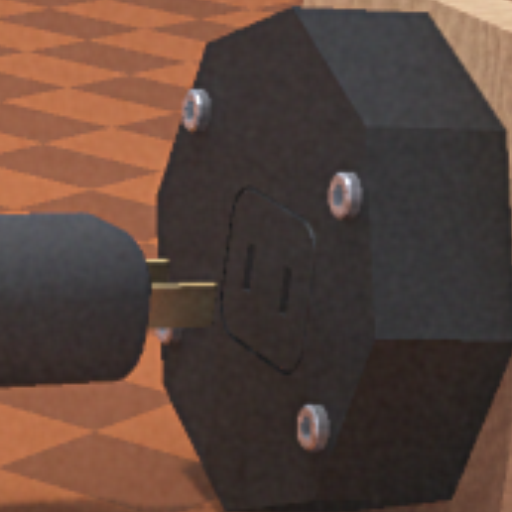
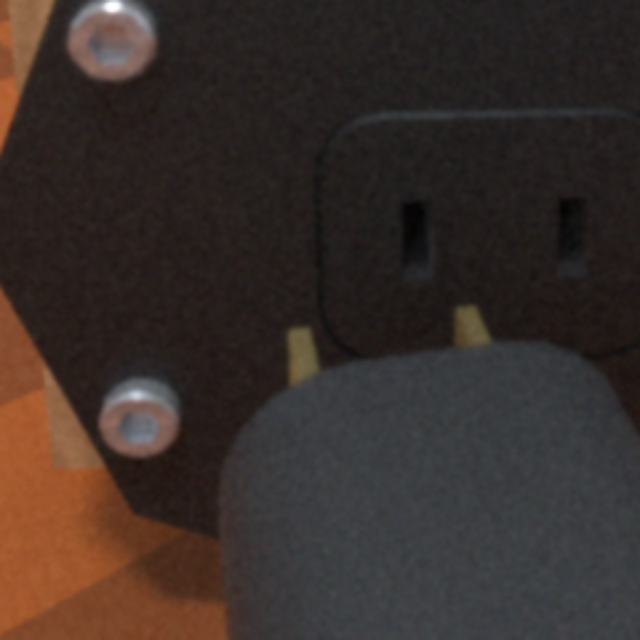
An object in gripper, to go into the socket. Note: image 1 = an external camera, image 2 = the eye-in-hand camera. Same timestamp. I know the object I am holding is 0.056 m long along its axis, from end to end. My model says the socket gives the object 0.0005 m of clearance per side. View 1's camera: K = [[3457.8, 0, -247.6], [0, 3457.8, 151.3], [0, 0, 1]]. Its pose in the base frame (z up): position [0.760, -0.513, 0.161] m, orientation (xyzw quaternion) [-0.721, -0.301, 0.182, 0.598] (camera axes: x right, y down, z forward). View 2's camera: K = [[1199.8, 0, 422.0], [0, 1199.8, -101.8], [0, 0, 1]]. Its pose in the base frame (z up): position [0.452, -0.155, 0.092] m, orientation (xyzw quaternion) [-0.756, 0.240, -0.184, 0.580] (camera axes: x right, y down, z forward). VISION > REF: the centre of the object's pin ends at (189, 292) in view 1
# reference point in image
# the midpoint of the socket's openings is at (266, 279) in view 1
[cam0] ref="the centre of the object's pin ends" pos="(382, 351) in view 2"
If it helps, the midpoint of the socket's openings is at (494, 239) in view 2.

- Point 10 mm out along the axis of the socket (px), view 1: (204, 278)
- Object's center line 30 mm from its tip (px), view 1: (15, 299)
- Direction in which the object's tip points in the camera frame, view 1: [0.89, -0.02, 0.45]
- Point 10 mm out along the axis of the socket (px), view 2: (508, 312)
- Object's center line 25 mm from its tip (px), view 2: (464, 622)
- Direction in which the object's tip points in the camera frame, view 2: [-0.22, -0.26, 0.94]
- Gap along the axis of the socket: 8 mm
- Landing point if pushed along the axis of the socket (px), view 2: (381, 293)
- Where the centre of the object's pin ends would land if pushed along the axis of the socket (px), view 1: (236, 293)
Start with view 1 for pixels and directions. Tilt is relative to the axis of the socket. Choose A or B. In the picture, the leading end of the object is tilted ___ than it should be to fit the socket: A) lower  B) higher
B
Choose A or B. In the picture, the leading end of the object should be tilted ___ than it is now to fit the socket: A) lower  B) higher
A
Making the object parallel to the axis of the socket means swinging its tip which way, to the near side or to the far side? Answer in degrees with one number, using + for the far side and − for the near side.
-10
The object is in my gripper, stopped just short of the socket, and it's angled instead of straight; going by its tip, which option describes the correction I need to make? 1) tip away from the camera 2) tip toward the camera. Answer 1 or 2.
2
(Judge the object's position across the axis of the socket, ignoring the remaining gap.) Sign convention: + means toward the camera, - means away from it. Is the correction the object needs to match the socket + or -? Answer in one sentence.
The correction is +.
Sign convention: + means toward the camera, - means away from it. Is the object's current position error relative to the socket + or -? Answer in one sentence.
The error is -.
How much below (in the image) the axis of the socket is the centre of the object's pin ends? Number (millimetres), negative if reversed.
2
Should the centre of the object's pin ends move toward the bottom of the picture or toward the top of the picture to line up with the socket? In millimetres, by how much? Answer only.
Up, 2 mm
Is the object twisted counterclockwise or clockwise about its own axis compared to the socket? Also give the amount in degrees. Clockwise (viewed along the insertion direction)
0°
